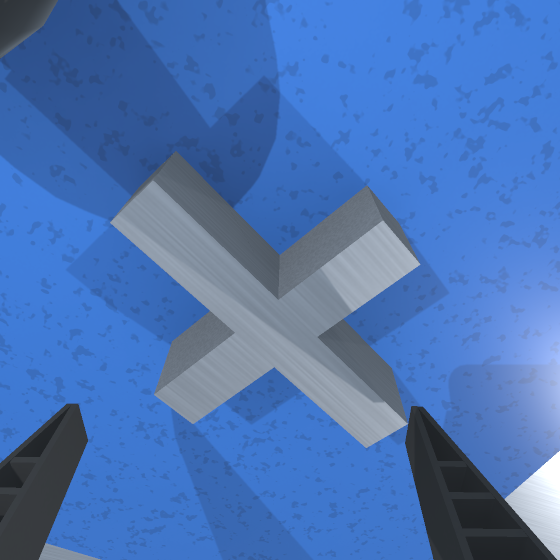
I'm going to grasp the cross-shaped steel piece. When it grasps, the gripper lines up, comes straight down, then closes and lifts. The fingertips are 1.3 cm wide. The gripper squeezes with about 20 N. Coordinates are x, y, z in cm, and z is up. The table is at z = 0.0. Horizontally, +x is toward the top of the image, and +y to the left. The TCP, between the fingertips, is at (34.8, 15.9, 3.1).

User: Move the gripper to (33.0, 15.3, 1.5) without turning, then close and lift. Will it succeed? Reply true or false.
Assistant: false

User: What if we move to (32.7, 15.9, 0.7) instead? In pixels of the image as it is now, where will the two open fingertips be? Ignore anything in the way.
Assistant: (123, 413) and (383, 415)

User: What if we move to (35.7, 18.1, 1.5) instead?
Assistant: (15, 352) and (316, 354)

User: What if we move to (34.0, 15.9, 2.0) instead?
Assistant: (102, 414) and (396, 416)

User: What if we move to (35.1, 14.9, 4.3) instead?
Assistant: (106, 450) and (468, 454)

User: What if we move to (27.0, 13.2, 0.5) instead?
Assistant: (220, 524) and (440, 527)
